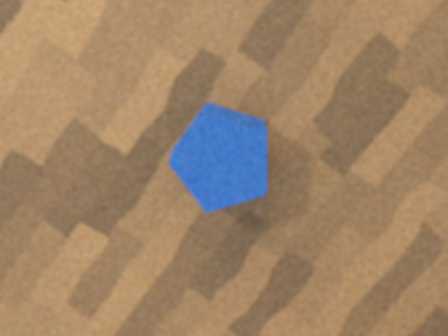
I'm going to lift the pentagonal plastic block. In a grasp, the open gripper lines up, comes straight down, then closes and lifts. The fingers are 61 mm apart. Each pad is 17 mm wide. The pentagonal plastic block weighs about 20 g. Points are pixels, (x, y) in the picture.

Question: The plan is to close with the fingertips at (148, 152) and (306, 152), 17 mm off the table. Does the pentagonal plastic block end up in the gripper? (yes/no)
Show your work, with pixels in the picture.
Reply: Way in: clear.
The fingers overlap it by 5 mm from their tips.
Width at the pads: 37 mm
Once gripped, the pads press on it head-on.
Weight: about 20 g
Center of mass: (222, 156), 3 mm horizontally from the middle of where it's gripped
The pads can hold that.
Answer: yes
